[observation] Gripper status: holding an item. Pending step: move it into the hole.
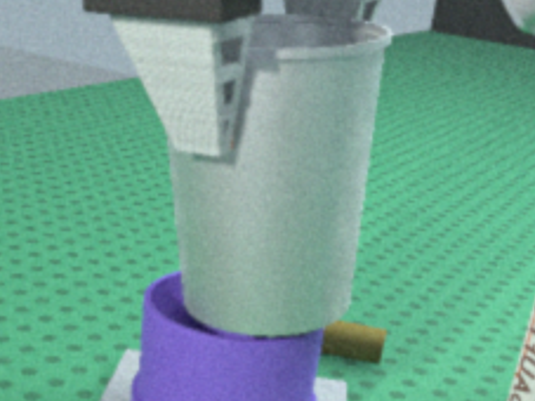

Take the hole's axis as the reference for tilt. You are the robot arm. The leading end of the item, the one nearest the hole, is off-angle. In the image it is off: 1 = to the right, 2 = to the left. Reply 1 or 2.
1
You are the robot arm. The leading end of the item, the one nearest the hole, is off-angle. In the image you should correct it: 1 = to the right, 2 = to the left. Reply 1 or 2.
2
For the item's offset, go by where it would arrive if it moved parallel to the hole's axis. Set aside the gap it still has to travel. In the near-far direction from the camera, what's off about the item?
It's too near the camera.
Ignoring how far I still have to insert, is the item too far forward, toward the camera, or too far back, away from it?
It's too far forward.
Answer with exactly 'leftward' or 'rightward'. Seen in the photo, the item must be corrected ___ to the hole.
leftward
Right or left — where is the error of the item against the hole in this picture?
Right
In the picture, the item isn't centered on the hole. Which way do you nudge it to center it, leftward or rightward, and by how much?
Leftward, 8.9 mm
